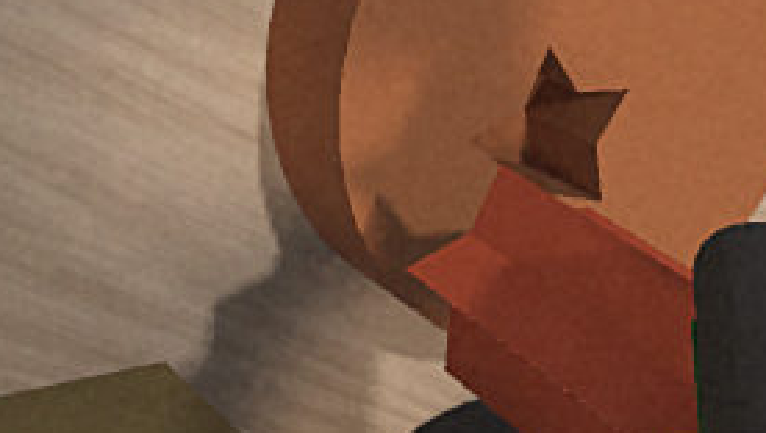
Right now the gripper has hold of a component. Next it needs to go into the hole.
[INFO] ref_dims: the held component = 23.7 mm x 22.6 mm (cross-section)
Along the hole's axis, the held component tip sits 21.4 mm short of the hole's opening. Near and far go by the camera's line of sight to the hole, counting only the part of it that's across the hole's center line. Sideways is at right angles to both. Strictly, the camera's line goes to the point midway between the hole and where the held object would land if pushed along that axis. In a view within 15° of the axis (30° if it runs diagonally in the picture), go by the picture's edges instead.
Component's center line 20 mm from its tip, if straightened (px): (617, 340)
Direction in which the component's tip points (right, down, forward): [-0.63, -0.32, 0.71]
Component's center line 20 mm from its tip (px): (617, 349)
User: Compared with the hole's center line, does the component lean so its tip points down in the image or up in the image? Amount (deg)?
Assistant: 2° up
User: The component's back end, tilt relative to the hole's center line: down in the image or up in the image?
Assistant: Down
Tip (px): (500, 268)
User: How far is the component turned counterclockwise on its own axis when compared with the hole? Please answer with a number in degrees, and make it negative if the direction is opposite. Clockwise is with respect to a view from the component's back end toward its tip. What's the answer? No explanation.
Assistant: -1
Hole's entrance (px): (552, 142)
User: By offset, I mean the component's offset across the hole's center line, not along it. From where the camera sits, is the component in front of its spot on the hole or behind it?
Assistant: in front
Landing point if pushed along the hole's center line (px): (396, 203)
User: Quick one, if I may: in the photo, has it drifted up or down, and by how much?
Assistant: Down, 15.5 mm
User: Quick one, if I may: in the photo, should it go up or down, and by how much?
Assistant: Up, 15.5 mm
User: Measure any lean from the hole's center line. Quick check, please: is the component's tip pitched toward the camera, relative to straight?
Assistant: Yes
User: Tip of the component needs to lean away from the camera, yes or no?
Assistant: Yes
